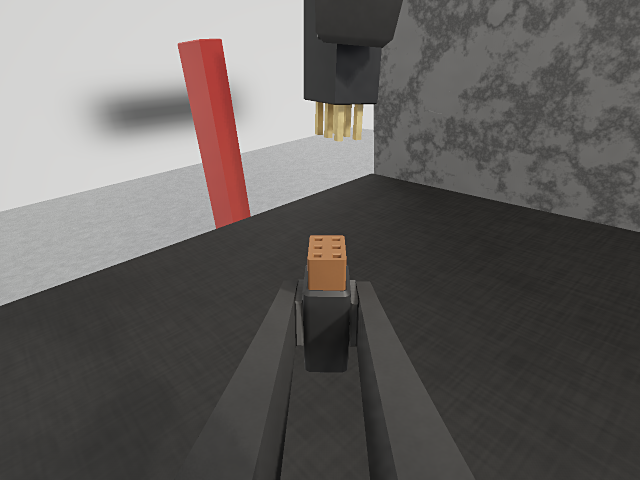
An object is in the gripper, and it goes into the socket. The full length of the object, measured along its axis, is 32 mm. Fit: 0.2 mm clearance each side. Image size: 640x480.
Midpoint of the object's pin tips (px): (337, 136)
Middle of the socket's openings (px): (327, 246)
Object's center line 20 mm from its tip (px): (340, 47)
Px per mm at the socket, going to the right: 3.6
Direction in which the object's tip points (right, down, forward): [-0.02, 0.91, 0.41]
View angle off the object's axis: 81°
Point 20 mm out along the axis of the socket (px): (327, 176)
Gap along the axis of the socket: 29.4 mm
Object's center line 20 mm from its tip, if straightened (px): (338, 46)
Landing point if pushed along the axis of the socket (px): (335, 243)

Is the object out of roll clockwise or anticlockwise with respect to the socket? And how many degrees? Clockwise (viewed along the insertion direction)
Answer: Anticlockwise, 28°

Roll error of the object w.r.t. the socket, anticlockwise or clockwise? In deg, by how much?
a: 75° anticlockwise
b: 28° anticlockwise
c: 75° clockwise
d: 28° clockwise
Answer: b

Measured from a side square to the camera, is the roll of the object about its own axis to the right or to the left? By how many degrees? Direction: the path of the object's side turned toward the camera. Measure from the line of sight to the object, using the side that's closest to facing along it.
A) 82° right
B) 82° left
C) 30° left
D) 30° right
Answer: D

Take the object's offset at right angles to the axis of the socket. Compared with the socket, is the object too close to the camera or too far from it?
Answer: Too far

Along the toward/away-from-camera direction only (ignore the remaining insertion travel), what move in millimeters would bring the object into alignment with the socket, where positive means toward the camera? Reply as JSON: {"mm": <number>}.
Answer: {"mm": 2.2}
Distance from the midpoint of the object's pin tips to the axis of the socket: 3.2 mm
